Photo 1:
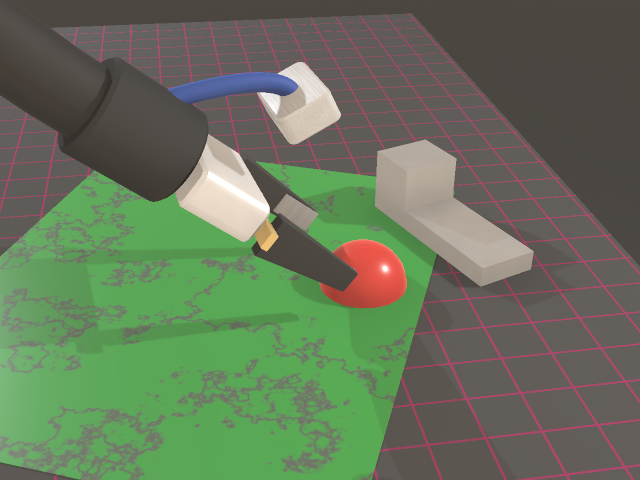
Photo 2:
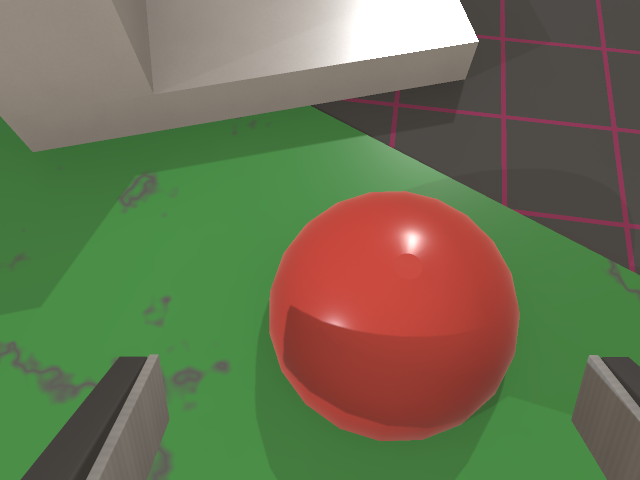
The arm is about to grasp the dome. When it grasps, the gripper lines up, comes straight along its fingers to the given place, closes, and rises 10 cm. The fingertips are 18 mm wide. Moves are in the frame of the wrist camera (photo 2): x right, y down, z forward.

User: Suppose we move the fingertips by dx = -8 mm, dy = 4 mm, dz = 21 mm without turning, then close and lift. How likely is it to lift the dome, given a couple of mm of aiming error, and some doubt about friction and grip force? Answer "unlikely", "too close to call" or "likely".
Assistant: unlikely

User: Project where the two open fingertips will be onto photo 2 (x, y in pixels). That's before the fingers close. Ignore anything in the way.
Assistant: (160, 378) and (504, 378)

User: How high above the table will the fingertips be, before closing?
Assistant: 11 mm

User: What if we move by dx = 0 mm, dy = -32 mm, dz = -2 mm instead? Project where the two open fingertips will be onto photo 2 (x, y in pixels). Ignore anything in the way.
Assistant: (161, 236) and (584, 236)

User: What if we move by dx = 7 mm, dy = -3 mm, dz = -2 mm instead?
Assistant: (195, 373) and (617, 374)

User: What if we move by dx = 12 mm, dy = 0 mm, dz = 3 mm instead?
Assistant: (224, 382) and (625, 382)
